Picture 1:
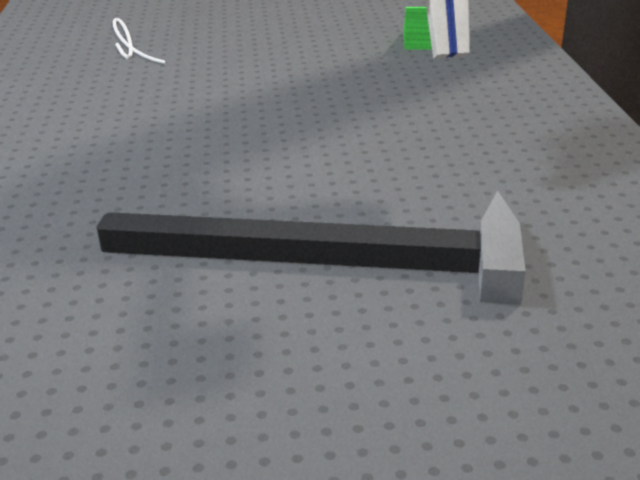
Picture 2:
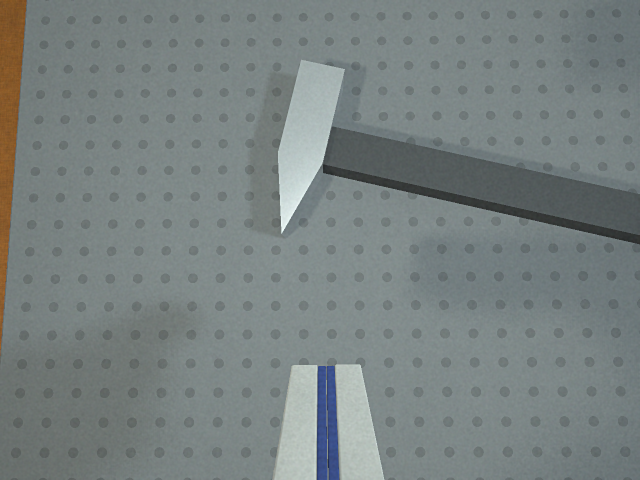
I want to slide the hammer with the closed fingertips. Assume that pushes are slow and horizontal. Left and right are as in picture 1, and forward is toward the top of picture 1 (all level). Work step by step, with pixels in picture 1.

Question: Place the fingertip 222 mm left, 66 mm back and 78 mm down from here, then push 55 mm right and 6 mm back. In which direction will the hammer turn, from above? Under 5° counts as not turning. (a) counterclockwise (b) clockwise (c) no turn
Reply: Center of mass: (466, 250)
Path: (58, 242) to (154, 246)
The line of the push goes through the center of mass.
That leaves almost no lever to turn it.
Answer: c
